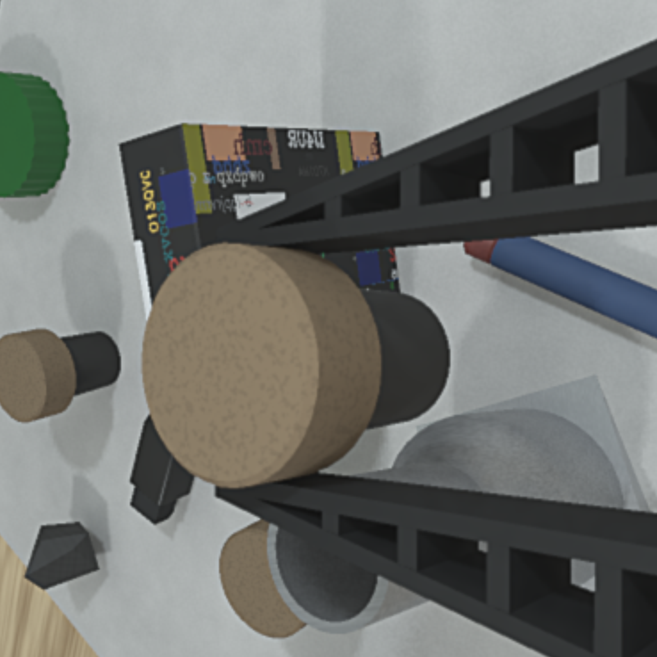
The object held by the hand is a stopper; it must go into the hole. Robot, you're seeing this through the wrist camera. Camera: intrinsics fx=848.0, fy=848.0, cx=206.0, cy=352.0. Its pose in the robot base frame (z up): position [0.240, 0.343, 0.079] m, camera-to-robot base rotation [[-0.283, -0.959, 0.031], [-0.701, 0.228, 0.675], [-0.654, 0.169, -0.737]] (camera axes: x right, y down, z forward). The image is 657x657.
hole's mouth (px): (324, 557)
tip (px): (391, 357)
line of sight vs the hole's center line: 39 degrees
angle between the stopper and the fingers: 90 degrees
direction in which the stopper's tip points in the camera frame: [0.71, -0.02, 0.70]
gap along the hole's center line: 8 mm
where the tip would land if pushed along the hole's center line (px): (414, 357)
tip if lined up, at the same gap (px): (300, 563)
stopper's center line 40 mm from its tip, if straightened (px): (234, 358)
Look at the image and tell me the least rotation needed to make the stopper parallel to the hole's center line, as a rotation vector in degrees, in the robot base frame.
[1, 1, 0]
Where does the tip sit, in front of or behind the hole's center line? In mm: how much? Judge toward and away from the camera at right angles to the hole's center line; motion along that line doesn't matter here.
in front, 28 mm
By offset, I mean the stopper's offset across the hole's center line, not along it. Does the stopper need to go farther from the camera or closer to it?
Farther from the camera, by 28 mm.
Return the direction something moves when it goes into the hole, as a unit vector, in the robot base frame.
[-0.18, -0.01, -0.98]
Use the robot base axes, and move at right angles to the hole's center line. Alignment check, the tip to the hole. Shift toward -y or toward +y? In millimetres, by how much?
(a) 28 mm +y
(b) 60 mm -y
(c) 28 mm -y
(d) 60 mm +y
a
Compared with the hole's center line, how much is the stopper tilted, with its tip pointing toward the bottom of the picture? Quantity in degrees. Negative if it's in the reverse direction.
-1
